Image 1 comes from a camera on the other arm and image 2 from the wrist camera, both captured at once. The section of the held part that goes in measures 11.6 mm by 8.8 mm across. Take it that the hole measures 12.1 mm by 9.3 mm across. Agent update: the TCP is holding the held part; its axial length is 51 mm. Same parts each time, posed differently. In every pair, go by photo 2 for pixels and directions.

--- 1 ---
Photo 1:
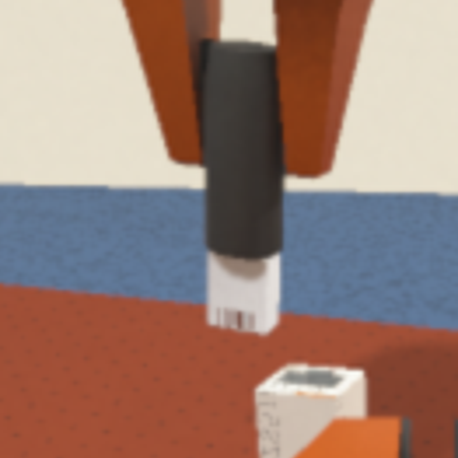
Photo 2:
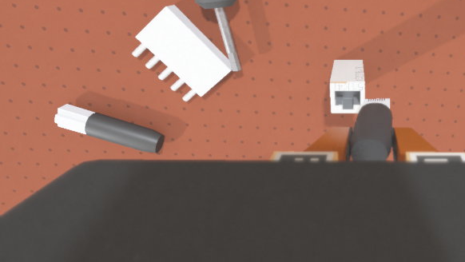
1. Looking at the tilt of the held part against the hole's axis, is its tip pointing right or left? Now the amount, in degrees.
6 deg right

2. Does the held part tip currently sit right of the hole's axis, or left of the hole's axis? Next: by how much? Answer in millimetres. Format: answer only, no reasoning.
13.3 mm right

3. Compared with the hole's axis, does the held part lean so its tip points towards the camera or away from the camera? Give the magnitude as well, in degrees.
4 deg away

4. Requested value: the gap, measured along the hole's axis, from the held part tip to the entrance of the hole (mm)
9.8

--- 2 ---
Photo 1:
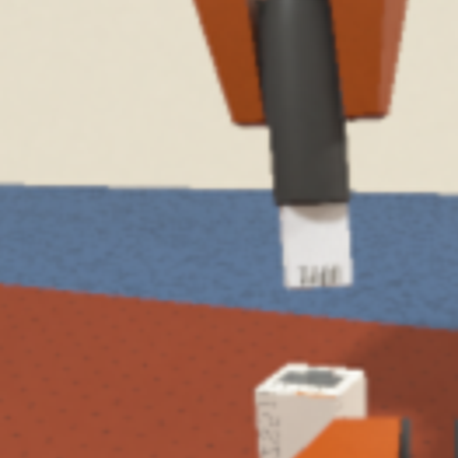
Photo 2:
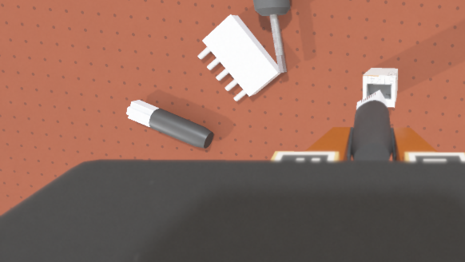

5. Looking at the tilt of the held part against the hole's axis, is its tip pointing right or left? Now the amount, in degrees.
5 deg left

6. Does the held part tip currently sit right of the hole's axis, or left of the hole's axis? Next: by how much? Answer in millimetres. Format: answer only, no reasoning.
1.7 mm left

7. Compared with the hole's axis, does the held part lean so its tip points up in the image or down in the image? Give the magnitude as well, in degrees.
10 deg up

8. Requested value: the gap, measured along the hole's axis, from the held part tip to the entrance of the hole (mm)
17.8

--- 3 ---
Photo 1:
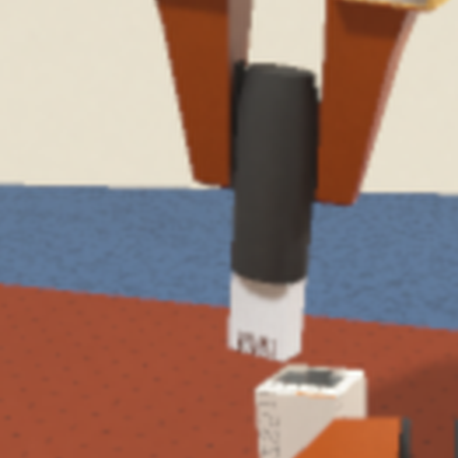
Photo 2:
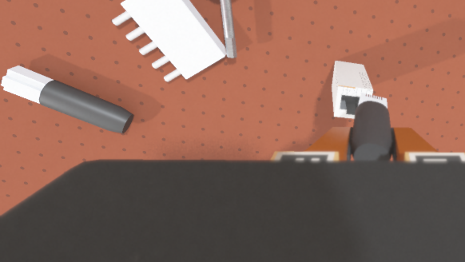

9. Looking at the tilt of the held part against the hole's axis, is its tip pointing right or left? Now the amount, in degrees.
7 deg right

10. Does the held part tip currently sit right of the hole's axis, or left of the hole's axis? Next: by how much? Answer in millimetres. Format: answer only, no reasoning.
8.4 mm right

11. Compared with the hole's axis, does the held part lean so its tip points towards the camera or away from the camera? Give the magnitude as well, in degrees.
3 deg away

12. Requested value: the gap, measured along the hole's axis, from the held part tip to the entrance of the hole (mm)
6.4

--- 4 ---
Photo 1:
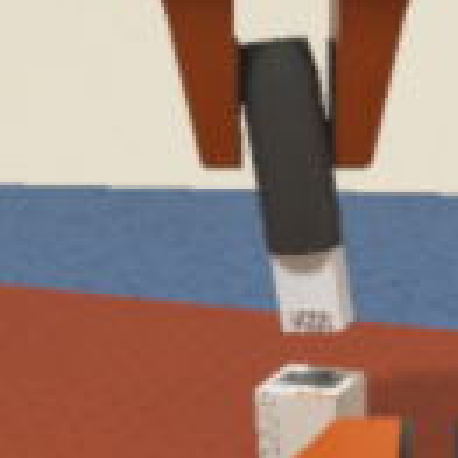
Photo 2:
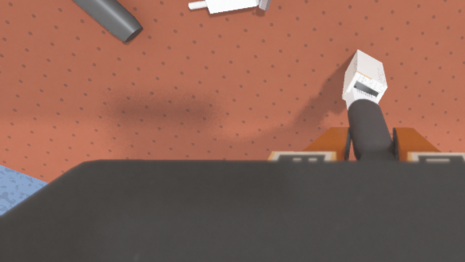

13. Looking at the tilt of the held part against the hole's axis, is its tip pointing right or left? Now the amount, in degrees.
6 deg left

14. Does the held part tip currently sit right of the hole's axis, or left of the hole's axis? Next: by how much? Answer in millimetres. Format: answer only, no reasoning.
1.9 mm left

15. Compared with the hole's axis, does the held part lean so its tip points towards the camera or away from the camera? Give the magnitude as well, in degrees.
3 deg towards

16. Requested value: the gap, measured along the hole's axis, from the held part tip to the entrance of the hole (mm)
10.7

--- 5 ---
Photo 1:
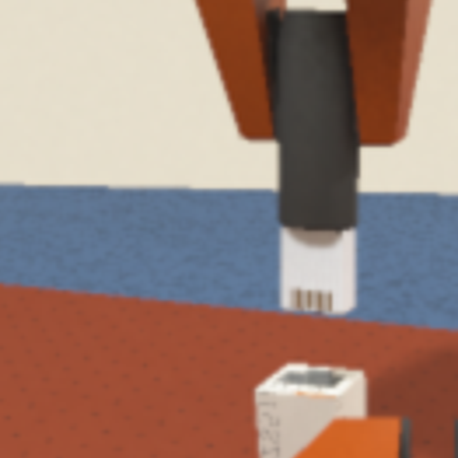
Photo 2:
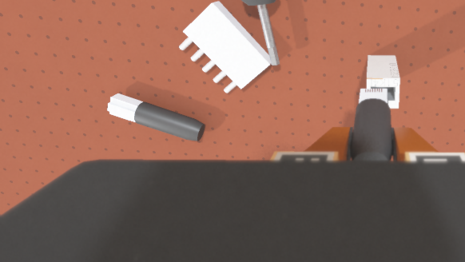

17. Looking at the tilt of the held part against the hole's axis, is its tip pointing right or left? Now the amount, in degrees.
1 deg right

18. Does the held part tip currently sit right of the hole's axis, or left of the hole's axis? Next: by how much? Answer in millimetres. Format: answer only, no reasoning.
4.2 mm left

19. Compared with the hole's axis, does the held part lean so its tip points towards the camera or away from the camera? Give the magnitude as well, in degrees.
5 deg towards

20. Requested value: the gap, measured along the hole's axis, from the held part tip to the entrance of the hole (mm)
15.6
